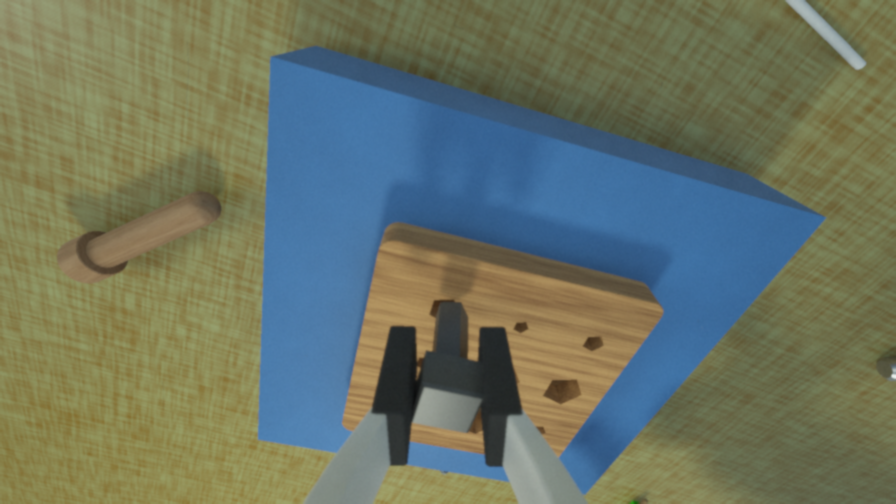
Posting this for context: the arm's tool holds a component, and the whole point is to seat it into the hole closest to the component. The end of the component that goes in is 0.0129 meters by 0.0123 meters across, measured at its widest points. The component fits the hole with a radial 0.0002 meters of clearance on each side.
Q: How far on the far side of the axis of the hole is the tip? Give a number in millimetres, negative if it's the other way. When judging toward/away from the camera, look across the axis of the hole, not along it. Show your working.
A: Tip at (451, 312), hole at (444, 310)
Gap along the axis ≈ 6.1 mm
Pushed straight in, it lands at (451, 302)
Its miss has a component of 8.1 px closer to the camera
Scale that way ≈ 1.91 px/mm
Offset = 8.1 / 1.91 = 4.2 mm
Answer: -4.2

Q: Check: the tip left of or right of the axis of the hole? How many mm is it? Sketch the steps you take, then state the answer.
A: Tip at (451, 312), hole at (444, 310)
Gap along the axis ≈ 6.1 mm
Pushed straight in, it lands at (451, 302)
Its miss has a component of 6.9 px right
Scale that way ≈ 2.44 px/mm
Offset = 6.9 / 2.44 = 2.8 mm
Answer: right, 2.8 mm
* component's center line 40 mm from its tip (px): (446, 397)
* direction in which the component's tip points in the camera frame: [0.04, -0.53, 0.85]
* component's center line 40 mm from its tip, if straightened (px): (450, 397)
